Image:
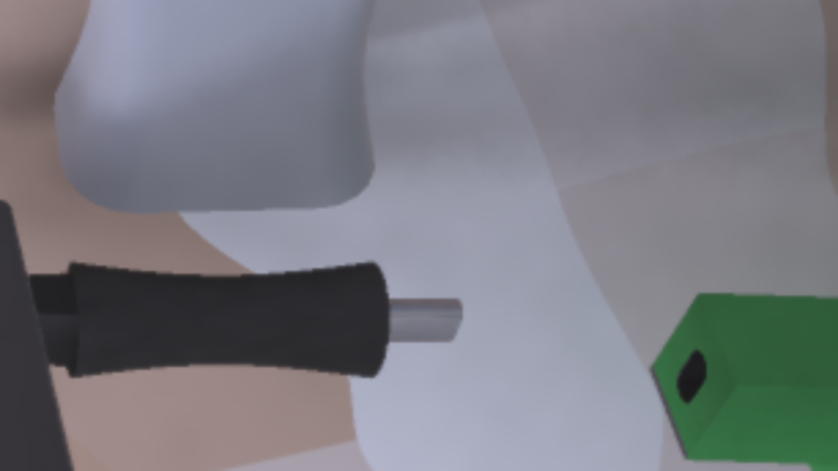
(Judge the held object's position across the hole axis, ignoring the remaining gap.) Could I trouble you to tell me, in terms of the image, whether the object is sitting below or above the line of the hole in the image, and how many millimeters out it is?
Above, 3.0 mm
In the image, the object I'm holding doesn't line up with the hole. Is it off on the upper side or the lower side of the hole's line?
upper
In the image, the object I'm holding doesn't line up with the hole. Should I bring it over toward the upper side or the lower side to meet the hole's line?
lower
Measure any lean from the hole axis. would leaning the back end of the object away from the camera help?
no
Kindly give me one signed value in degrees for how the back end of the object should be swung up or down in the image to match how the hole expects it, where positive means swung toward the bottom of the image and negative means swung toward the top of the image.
-2°
